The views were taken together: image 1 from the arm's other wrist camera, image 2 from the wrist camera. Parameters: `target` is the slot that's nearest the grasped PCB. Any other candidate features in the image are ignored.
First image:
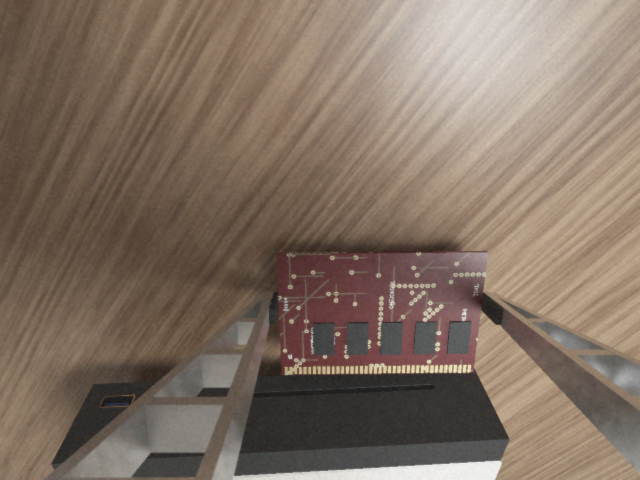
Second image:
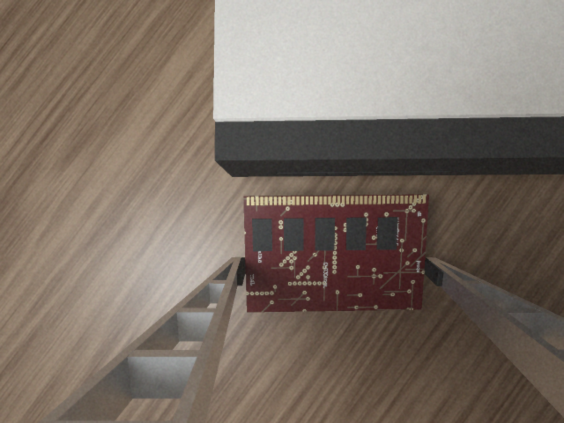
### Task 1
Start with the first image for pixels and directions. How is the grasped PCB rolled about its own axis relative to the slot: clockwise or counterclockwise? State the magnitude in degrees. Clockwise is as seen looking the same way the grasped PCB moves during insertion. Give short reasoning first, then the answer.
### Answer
Across its leading end, its midline runs from (286, 373) to (468, 371)
Matched to the slot, that would run from (285, 376) to (466, 369)
So it's rolled about 3° clockwise
Answer: 3° clockwise
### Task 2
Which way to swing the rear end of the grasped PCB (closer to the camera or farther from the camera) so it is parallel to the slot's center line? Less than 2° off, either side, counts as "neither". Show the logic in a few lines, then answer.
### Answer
If it were straight, the grasped PCB would be seen about 41° from end-on
It's seen about 55° from end-on
Its rear end leans 55 - 41 = 14° farther from the camera, so its leading end points closer to the camera
Answer: closer
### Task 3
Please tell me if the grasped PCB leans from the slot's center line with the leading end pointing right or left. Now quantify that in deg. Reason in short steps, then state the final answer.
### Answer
Leading end at (377, 372)
50 mm back along its center line: (381, 263)
If it were straight, that would be at (388, 278)
The difference has a component of 6.7 px left
At about 2.68 px/mm, that's 6.7 / 2.68 = 2.5 mm
Its rear end leans asin(2.5 / 50) = 3° that way, so its leading end points right
Answer: 3° right
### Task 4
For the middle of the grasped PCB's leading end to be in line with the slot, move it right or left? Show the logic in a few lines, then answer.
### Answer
Leading end at (377, 372), slot at (341, 390)
Gap along the axis ≈ 10.1 mm
Pushed straight in, it lands at (375, 388)
Its miss has a component of 33.5 px right
Scale that way ≈ 2.29 px/mm
Offset = 33.5 / 2.29 = 14.6 mm
Answer: left
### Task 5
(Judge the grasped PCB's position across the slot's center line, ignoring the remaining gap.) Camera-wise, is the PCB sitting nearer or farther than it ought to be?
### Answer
farther
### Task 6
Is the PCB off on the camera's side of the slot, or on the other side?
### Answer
the other side
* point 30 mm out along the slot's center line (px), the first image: (344, 341)
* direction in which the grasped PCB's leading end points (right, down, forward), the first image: [0.01, 0.96, 0.29]
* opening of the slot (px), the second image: (370, 172)
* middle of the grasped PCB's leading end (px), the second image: (336, 195)
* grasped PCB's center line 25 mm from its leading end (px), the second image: (335, 249)
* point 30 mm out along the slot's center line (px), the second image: (371, 240)
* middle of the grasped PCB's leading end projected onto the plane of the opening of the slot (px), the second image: (336, 172)
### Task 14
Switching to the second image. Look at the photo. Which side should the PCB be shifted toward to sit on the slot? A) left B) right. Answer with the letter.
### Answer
B
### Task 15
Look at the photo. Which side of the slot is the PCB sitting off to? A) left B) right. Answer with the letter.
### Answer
A
